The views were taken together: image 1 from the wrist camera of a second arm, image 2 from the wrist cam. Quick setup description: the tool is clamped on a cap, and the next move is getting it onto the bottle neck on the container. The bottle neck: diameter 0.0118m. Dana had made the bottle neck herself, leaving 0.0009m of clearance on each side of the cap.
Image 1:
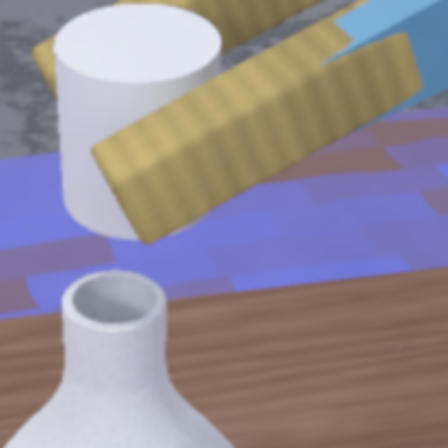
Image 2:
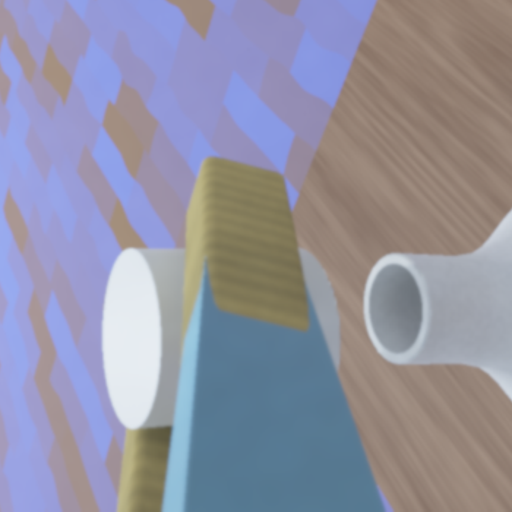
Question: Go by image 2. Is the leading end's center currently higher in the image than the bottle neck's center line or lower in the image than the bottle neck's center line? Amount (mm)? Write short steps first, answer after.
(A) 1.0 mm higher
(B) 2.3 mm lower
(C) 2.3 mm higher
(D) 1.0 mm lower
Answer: Leading end at (301, 329), bottle neck at (394, 307)
Gap along the axis ≈ 13.6 mm
Pushed straight on, it lands at (406, 329)
Its miss has a component of 21.9 px toward the bottom of the picture
Scale that way ≈ 9.54 px/mm
Offset = 21.9 / 9.54 = 2.3 mm
Answer: B

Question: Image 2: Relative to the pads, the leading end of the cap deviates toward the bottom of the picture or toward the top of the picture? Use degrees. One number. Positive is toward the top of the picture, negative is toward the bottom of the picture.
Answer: 4

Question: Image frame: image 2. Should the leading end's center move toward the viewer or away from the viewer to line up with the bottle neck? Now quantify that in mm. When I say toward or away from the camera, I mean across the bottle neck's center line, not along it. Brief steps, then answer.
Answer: Image 2: leading end at (301, 329), bottle neck at (394, 307)
Image 1: leading end at (140, 195), bottle neck at (114, 298)
Let g be the gap along the axis, d the offset away from image 2's camera, and s the offset downward in image 2
s ≈ 2.3 mm
In image 2 it looks 9.6 mm out along the axis: 0.79 g + 0.62 d - 0.01 s = 9.6
In image 1 it looks 11.1 mm out along the axis: 0.82 g - 0.44 d - 0.38 s = 11.1
Solving: g = 13.6 mm, d = -1.8 mm
Answer: 1.8 mm away

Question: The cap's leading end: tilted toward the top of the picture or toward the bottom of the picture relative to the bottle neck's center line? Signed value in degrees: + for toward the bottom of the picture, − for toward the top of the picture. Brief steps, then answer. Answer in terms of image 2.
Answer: Leading end at (301, 329)
10 mm back along its center line: (212, 332)
If it were straight, that would be at (216, 328)
The difference has a component of 4.3 px toward the bottom of the picture
At about 10.63 px/mm, that's 4.3 / 10.63 = 0.4 mm
Its rear end leans asin(0.4 / 10) = 2° that way, so its leading end points toward the top of the picture
Answer: -2

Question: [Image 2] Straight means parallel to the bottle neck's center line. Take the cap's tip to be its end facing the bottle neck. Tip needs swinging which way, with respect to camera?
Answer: Away from the camera.

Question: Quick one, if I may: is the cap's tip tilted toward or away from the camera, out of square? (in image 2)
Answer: Toward
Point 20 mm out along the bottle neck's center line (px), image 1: (112, 142)
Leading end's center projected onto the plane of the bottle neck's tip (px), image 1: (139, 298)

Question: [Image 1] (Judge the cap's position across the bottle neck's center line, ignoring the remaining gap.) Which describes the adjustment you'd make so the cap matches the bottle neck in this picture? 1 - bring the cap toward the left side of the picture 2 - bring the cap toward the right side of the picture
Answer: 1

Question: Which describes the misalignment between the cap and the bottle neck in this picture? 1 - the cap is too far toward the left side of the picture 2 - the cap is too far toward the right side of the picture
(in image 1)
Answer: 2
